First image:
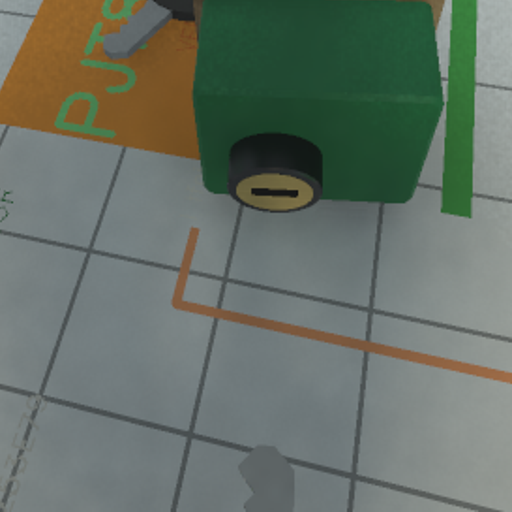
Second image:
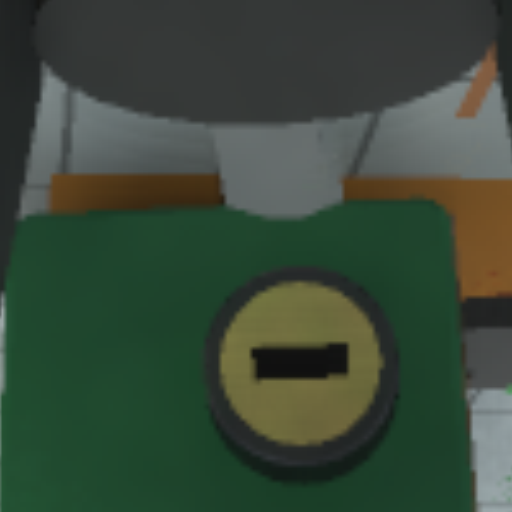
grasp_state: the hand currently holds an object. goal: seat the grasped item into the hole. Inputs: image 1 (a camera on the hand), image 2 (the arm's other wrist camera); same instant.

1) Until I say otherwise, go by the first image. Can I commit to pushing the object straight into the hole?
Yes. It's lined up and straight, so guide it straight in.
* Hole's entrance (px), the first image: (274, 192)
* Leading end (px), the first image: (266, 447)
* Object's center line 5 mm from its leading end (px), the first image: (265, 484)
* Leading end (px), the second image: (286, 198)
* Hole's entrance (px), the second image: (300, 362)
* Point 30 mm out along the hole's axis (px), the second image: (291, 256)
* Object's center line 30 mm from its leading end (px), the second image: (268, 30)
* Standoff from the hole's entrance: 4.31 cm
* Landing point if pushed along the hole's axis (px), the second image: (300, 361)
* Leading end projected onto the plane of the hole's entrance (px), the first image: (274, 192)
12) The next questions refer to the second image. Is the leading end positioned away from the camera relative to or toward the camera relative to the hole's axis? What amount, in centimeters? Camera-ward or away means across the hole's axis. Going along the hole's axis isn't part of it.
Away, 0.01 cm
